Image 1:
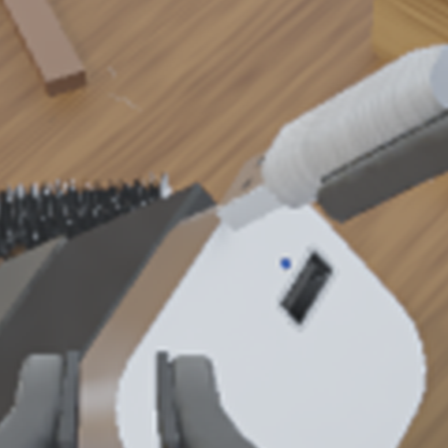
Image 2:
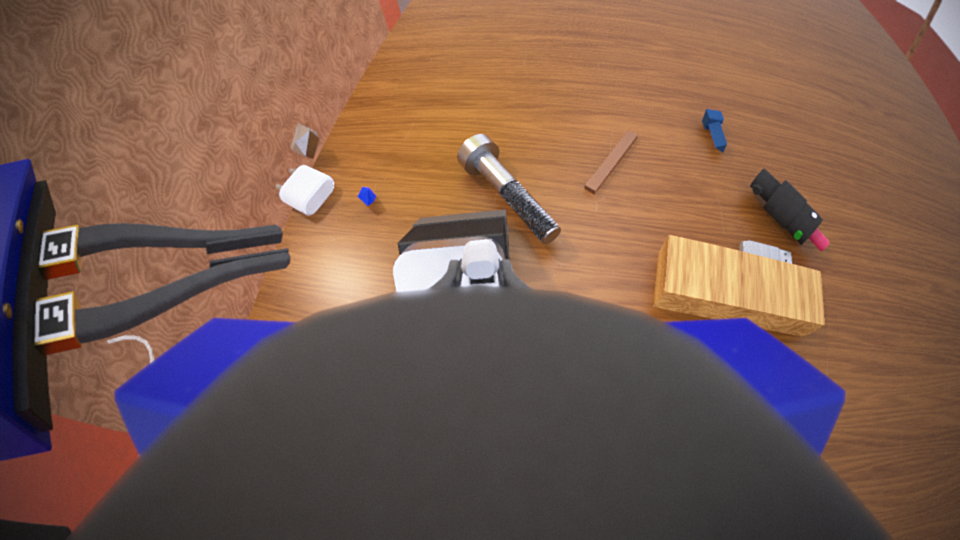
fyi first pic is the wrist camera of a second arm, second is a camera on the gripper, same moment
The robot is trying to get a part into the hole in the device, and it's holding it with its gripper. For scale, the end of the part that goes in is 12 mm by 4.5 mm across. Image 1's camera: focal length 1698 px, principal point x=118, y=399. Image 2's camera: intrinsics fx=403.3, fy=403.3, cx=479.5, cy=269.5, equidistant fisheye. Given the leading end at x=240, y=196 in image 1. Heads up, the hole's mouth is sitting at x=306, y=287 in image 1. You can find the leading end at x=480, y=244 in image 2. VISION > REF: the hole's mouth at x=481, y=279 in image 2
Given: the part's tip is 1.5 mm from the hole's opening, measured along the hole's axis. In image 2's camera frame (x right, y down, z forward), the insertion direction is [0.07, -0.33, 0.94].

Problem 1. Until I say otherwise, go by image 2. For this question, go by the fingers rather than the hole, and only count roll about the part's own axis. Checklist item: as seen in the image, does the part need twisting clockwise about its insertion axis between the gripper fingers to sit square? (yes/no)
Yes
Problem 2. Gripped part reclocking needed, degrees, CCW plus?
-6°
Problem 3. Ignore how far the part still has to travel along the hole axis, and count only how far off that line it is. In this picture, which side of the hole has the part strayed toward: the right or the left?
It has strayed toward the left.
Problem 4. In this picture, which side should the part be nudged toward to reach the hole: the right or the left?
It should be nudged toward the right.
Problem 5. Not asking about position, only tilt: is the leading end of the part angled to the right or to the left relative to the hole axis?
left
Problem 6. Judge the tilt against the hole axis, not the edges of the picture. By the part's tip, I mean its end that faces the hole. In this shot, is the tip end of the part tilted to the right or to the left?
It's tilted to the left.
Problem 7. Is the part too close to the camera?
Yes.
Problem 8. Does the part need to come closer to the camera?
No.
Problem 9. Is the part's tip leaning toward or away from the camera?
It's leaning away from the camera.
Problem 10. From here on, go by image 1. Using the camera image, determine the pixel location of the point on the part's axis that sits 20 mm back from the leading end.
x=329, y=146
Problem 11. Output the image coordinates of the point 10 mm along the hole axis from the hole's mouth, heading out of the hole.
x=351, y=272
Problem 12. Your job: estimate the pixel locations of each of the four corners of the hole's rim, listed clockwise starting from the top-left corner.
x=313, y=248, x=333, y=270, x=299, y=327, x=279, y=304
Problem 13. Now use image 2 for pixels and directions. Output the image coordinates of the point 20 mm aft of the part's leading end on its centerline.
x=480, y=254
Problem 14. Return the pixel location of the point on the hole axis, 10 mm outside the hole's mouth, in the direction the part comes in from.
x=480, y=286
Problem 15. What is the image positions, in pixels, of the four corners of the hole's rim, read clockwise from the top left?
x=468, y=275, x=494, y=273, x=494, y=282, x=469, y=284
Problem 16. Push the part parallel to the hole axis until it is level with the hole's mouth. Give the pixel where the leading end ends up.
x=480, y=243
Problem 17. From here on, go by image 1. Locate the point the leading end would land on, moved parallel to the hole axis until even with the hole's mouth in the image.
x=234, y=199
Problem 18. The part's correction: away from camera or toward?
Away from the camera.
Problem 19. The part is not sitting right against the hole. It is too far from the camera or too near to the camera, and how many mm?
Too near to the camera, by 7.7 mm.
